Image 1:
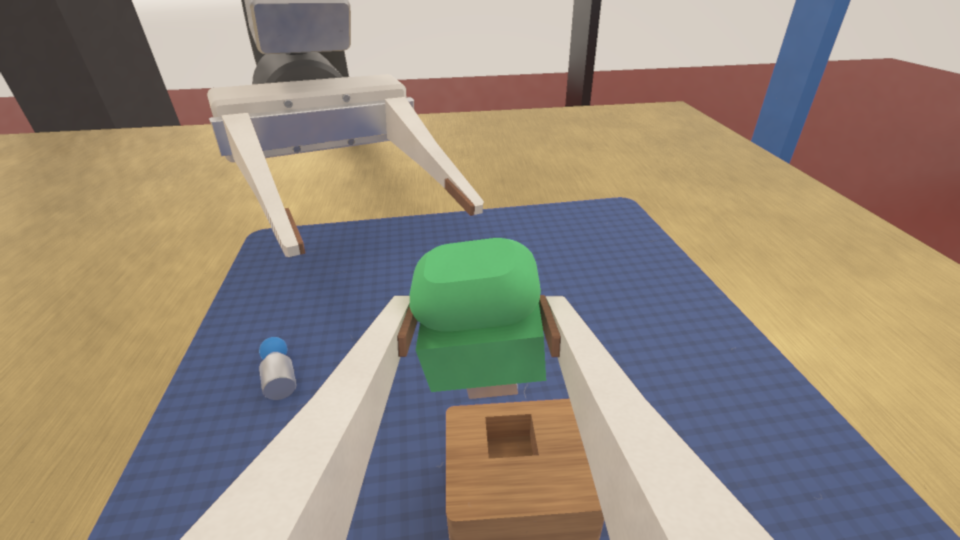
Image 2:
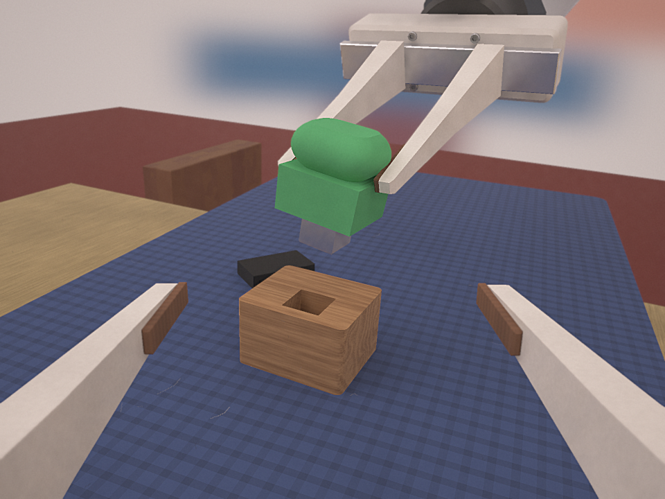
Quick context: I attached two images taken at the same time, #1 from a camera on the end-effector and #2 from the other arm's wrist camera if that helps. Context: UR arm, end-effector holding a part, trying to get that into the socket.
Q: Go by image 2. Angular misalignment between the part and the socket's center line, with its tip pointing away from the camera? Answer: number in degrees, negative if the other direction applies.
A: 2.8

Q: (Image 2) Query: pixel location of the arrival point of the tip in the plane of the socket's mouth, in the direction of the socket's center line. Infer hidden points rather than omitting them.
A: (321, 306)

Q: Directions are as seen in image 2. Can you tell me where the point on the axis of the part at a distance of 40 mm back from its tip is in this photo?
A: (341, 148)

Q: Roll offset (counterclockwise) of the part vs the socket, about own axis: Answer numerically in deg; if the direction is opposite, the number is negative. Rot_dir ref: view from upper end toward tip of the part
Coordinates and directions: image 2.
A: -3.6

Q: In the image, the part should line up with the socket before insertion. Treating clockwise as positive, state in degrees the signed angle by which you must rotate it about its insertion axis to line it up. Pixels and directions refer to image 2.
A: -3.6°

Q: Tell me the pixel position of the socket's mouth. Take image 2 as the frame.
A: (309, 301)

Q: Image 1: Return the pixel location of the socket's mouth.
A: (510, 435)

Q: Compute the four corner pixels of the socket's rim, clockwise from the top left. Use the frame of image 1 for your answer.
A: (485, 416), (531, 413), (538, 455), (488, 458)

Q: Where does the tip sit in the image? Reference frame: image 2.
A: (324, 242)

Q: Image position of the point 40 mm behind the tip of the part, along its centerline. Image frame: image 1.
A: (474, 283)

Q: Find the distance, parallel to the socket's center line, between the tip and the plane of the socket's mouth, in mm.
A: 29.7 mm

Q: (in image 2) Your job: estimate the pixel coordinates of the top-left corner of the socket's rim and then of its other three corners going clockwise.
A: (281, 305), (301, 289), (336, 298), (318, 315)

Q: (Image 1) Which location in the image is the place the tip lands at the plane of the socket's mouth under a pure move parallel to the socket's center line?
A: (493, 434)

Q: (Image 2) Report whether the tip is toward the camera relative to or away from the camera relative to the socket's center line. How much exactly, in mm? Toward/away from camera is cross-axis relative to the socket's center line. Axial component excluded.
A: Toward, 3.6 mm

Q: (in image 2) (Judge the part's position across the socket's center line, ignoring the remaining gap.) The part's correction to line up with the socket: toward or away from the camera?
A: Away

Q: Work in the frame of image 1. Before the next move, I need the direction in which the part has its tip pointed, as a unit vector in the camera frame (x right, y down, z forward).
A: [0.15, 0.81, 0.57]

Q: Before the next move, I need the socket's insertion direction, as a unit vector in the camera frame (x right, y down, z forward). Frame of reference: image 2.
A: [-0.05, 0.92, 0.39]

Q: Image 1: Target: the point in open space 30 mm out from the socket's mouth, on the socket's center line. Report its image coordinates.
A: (512, 378)

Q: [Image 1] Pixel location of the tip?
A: (493, 378)

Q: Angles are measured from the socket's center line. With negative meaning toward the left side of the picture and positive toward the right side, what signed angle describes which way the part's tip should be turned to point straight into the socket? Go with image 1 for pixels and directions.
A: -7.2°

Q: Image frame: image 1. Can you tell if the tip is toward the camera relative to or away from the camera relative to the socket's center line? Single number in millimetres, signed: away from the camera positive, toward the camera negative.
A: 0.3

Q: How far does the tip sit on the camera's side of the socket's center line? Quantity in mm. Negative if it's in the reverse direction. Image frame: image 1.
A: -0.3
